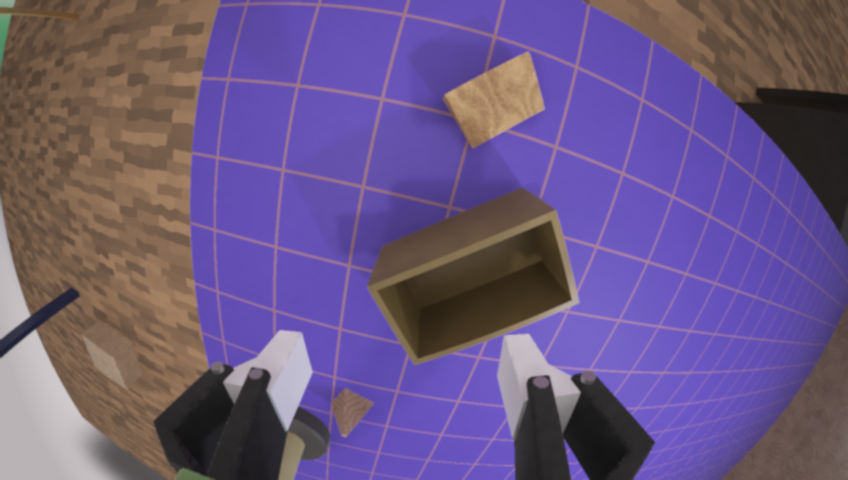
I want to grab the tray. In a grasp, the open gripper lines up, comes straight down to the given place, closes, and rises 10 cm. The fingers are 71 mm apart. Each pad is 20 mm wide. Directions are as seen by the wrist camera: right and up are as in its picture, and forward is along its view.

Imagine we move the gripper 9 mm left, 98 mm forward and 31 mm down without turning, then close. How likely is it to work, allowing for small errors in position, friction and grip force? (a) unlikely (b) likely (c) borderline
a

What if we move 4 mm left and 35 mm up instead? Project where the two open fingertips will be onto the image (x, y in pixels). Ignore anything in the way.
(292, 261) and (492, 262)

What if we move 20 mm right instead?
(357, 357) and (550, 353)

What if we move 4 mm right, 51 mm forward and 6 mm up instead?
(348, 309) and (485, 309)

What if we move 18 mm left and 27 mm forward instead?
(292, 331) and (445, 336)

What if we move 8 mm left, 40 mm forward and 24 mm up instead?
(317, 277) and (465, 278)

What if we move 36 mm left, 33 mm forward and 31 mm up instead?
(261, 263) and (404, 265)

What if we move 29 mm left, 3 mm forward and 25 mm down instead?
(254, 396) and (419, 413)

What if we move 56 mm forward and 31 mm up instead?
(341, 262) and (477, 262)
